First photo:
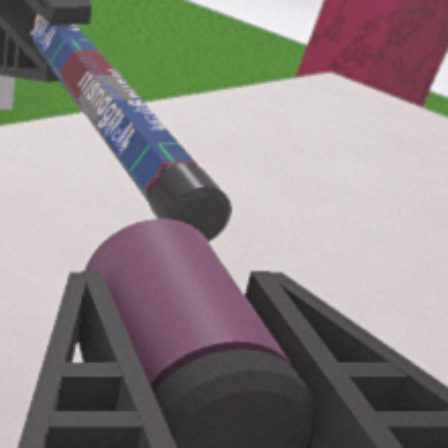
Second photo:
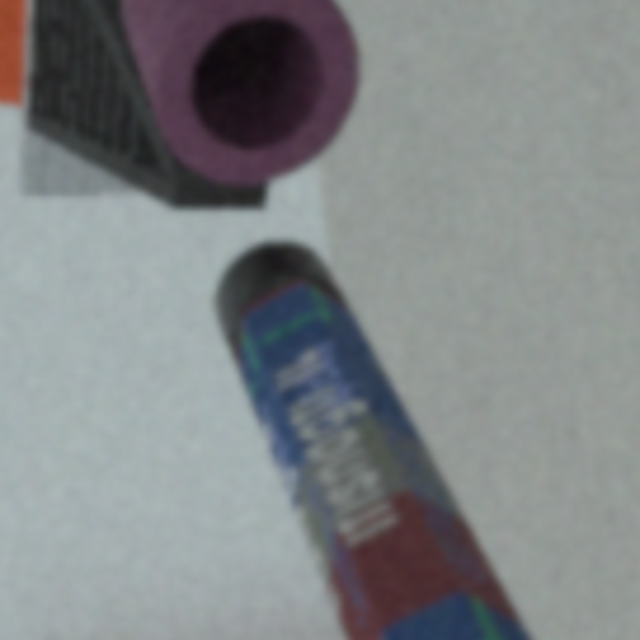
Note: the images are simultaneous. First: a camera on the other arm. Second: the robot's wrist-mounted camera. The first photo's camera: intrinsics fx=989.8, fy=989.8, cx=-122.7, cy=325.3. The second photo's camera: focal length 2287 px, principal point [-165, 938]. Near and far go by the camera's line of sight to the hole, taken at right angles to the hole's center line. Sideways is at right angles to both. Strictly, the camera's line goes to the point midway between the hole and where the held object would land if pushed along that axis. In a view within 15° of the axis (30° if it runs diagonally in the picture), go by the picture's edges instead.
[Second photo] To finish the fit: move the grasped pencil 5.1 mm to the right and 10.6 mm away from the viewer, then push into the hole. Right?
Not yet. That move goes the wrong way. Move the grasped pencil 5.1 mm to the right and 10.6 mm toward the viewer. Then guide it straight in.
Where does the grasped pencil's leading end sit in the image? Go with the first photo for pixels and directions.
[201, 220]
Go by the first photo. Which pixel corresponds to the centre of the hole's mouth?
[147, 276]
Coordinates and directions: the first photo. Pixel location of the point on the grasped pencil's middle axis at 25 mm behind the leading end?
[143, 147]
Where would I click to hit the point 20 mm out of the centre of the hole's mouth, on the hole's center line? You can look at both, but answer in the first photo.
[106, 202]
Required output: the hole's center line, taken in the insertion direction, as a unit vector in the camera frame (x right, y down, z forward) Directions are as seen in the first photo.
[0.06, 0.56, -0.82]
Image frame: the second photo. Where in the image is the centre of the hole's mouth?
[256, 83]
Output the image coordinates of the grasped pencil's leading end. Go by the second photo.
[271, 293]
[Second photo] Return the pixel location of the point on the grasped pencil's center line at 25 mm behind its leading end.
[330, 418]
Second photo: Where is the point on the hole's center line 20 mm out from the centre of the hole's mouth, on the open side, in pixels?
[295, 168]
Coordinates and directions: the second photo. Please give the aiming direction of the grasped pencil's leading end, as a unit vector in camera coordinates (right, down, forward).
[-0.01, -0.58, 0.82]
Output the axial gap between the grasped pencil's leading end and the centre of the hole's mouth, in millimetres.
14.4
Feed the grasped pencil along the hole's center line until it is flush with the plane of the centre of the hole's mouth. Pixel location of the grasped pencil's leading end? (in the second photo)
[246, 227]
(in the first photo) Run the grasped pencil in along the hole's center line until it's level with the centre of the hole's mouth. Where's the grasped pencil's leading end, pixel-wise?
[239, 275]
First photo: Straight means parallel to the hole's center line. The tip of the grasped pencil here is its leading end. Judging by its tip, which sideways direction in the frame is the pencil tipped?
Right
